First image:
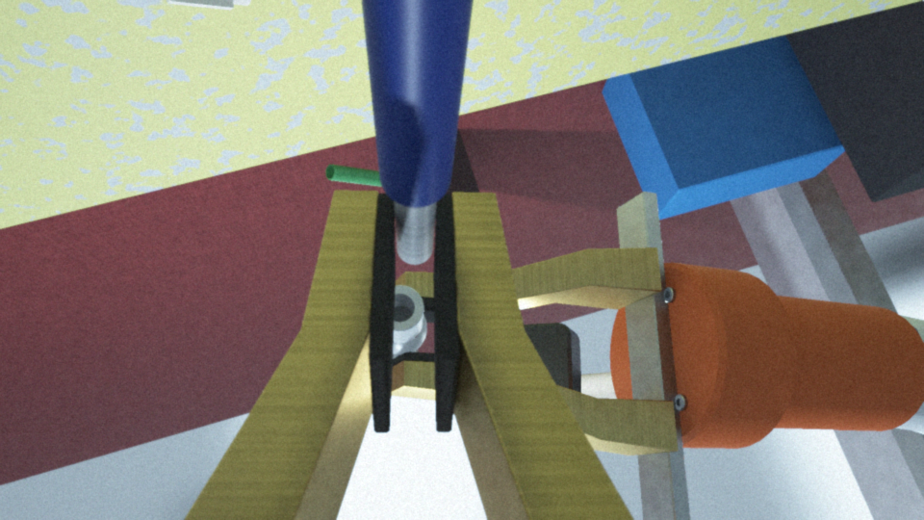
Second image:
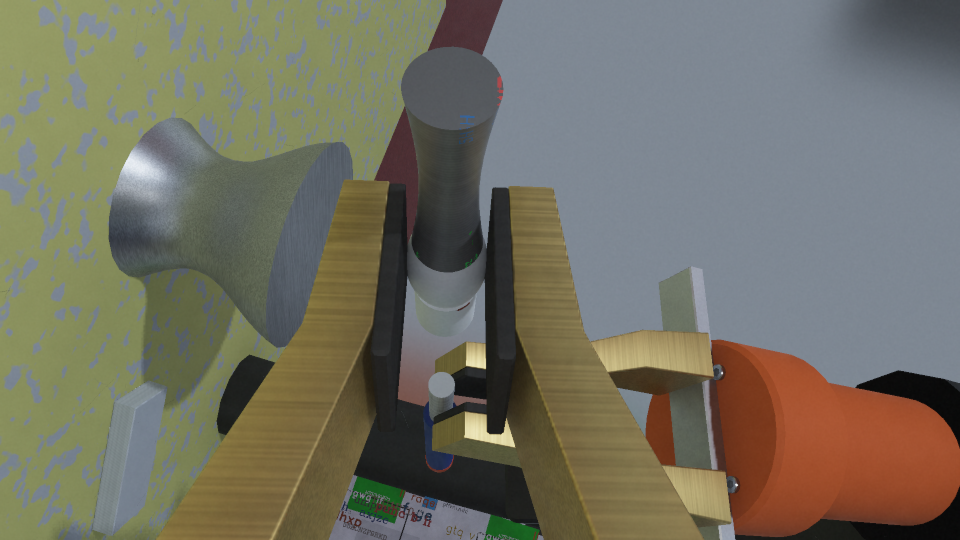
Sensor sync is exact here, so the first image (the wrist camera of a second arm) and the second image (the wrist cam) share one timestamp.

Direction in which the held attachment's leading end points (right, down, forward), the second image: [-0.05, 0.41, 0.91]
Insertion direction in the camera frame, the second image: [-0.06, 0.41, 0.91]
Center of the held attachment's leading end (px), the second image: (445, 309)
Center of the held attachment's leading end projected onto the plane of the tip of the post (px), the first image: (396, 248)
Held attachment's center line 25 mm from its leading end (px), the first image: (401, 330)
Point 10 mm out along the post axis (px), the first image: (414, 264)
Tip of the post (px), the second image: (441, 384)

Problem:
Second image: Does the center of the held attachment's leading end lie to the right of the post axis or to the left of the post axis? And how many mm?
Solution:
0 mm
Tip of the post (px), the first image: (414, 247)
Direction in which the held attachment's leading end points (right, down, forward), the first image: [0.07, -0.31, -0.95]
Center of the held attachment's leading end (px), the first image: (400, 307)
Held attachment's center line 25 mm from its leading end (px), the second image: (446, 255)
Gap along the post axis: 44 mm
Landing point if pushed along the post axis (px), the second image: (443, 371)
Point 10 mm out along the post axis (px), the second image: (441, 373)

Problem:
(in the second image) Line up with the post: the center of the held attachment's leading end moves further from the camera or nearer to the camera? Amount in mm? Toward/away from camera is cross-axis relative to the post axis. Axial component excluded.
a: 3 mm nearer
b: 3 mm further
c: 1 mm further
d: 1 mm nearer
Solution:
a

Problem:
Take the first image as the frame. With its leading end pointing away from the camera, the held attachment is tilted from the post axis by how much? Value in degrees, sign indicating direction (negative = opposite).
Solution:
0
